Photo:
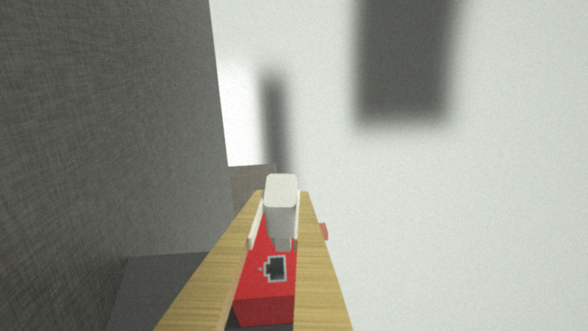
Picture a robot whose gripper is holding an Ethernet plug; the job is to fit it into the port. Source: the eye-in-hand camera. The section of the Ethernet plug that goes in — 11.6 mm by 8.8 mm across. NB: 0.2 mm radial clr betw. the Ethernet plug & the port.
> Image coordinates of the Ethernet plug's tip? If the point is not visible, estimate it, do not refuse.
x=284, y=240
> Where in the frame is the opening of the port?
x=277, y=268
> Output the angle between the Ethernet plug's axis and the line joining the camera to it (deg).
31
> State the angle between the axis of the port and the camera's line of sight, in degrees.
26
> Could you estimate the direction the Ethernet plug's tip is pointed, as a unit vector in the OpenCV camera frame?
[0.01, 0.71, 0.71]
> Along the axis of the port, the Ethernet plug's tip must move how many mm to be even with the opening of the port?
25.5 mm
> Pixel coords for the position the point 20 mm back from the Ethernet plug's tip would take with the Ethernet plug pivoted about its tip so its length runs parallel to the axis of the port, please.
x=282, y=215
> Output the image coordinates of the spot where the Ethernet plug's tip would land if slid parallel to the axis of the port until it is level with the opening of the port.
x=285, y=266
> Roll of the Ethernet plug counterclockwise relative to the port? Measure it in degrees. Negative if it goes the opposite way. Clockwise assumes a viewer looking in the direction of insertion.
-6
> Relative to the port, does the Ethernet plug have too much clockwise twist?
Yes.
